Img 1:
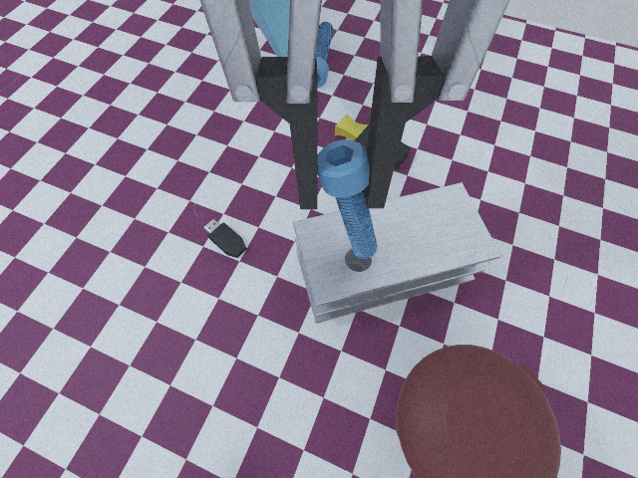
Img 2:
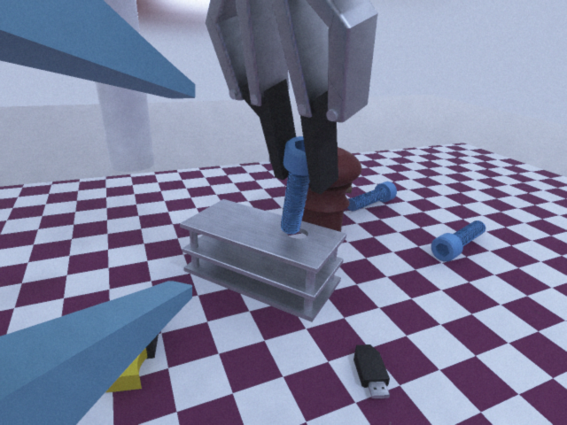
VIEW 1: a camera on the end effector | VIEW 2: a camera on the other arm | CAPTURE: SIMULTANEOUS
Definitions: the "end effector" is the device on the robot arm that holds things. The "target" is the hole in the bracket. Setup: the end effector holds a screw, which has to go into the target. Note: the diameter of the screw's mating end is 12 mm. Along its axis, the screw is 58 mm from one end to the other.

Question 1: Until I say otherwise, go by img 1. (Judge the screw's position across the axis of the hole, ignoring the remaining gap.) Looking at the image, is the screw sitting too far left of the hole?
No
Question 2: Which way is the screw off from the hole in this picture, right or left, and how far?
Right, 1.7 mm
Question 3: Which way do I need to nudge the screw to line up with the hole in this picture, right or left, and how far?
Left, 1.7 mm
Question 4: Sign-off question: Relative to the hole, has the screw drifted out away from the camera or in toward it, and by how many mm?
Out away from the camera, 4.4 mm
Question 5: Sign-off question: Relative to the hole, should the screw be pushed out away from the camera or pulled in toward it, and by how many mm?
In toward the camera, 4.4 mm
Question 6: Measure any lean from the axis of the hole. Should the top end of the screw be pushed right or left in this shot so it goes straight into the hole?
Right.
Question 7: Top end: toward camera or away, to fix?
toward
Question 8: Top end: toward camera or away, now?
away
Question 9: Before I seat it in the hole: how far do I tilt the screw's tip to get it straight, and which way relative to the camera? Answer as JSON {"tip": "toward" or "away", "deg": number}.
{"tip": "away", "deg": 5}
